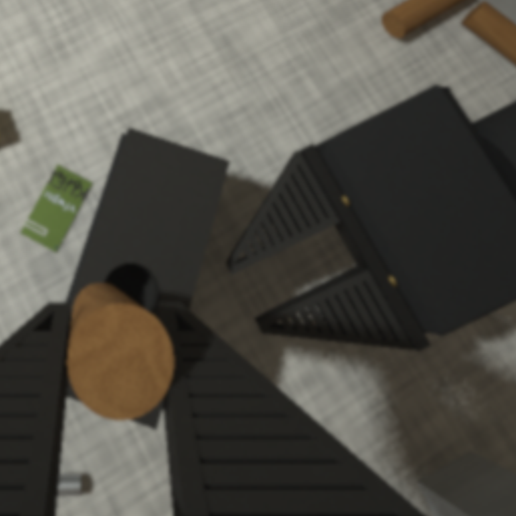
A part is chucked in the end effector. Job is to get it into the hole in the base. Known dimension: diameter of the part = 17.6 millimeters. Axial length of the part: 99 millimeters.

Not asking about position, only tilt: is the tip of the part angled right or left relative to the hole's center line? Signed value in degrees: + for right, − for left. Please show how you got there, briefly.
Tip at (99, 311)
50 mm back along its center line: (106, 327)
If it were straight, that would be at (100, 327)
The difference has a component of 6.0 px right
At about 4.06 px/mm, that's 6.0 / 4.06 = 1.5 mm
Its back end leans asin(1.5 / 50) = 2° that way, so its tip points left
So: -2
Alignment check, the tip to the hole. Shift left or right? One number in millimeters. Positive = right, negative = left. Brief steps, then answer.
Tip at (99, 311), hole at (131, 293)
Gap along the axis ≈ 27.0 mm
Pushed straight in, it lands at (99, 305)
Its miss has a component of 31.7 px left
Scale that way ≈ 2.67 px/mm
Offset = 31.7 / 2.67 = 11.9 mm
So: +11.9
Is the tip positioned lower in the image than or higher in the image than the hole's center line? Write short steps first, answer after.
Tip at (99, 311), hole at (131, 293)
Gap along the axis ≈ 27.0 mm
Pushed straight in, it lands at (99, 305)
Its miss has a component of 11.6 px toward the bottom of the picture
Scale that way ≈ 2.85 px/mm
Offset = 11.6 / 2.85 = 4.1 mm
So: Lower
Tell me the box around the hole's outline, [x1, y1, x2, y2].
[101, 262, 160, 325]
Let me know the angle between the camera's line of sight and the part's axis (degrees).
5°
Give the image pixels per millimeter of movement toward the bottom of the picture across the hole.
2.8
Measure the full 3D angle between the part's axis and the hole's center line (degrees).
2°
